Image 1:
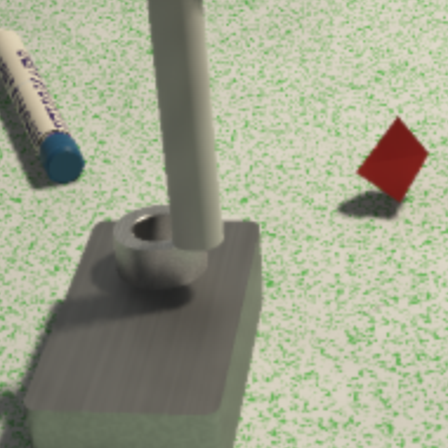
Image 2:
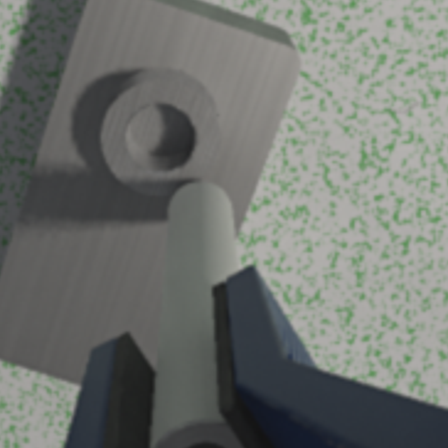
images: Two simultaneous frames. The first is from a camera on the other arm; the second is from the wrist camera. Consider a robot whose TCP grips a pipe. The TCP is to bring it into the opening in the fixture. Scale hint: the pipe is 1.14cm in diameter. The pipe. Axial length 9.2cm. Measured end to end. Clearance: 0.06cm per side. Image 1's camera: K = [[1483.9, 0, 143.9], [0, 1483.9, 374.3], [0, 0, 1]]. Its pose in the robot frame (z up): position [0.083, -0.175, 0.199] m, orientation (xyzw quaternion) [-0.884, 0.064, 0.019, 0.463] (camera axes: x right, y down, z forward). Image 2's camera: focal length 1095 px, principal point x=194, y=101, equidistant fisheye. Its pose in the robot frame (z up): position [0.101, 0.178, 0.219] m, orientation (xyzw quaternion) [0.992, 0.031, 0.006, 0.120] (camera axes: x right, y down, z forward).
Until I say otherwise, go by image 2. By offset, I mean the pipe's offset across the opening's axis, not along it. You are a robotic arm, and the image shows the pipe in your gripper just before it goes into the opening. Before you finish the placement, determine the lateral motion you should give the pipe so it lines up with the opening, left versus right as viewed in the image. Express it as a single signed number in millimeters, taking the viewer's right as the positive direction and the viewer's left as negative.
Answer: -7 mm
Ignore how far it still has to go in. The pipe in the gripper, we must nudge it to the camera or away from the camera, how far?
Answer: To the camera, 13 mm.
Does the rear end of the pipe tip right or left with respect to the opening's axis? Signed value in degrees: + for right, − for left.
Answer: 0
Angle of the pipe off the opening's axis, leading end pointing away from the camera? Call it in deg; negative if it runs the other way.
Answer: 3
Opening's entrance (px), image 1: x=158, y=227
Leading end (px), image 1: x=198, y=239
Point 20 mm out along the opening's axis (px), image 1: x=150, y=149
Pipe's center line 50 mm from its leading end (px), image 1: x=177, y=22
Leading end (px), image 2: x=200, y=212
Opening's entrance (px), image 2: x=160, y=139
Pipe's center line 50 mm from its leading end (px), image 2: x=202, y=316
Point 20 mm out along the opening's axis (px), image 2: x=157, y=173
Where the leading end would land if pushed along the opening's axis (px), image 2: x=200, y=207
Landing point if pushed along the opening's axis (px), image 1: x=199, y=249
